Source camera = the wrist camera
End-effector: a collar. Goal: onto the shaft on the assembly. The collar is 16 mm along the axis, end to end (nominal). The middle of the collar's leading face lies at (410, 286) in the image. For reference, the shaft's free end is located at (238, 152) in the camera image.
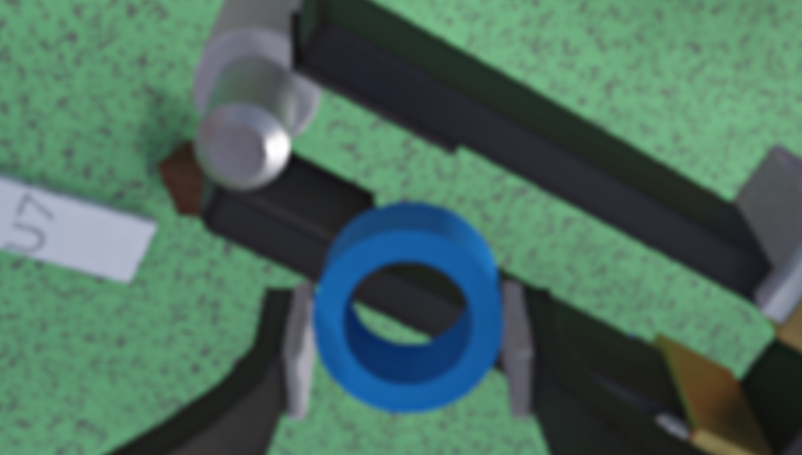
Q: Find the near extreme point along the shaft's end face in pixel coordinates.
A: (241, 124)
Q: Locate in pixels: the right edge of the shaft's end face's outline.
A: (268, 155)
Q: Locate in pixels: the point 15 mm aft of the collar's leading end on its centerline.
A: (407, 321)
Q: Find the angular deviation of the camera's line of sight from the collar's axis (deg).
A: 16 degrees
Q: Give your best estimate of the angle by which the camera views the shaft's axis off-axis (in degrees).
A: 23 degrees
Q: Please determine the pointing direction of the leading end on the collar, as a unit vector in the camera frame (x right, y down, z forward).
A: [0.03, -0.25, 0.97]
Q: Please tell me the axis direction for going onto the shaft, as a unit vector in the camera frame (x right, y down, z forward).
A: [0.01, -0.45, 0.89]
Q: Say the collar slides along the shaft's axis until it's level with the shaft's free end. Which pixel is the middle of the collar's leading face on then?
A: (410, 253)
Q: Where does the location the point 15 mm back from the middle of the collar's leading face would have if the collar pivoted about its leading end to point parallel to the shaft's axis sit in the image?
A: (410, 347)
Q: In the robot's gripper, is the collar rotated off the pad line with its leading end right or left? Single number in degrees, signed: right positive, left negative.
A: 1
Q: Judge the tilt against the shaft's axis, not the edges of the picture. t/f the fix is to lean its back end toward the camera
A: false
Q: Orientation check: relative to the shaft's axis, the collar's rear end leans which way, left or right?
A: left
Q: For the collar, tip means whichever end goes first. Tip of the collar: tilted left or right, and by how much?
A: Right by 3°
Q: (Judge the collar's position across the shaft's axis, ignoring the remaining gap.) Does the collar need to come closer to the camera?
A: Yes.
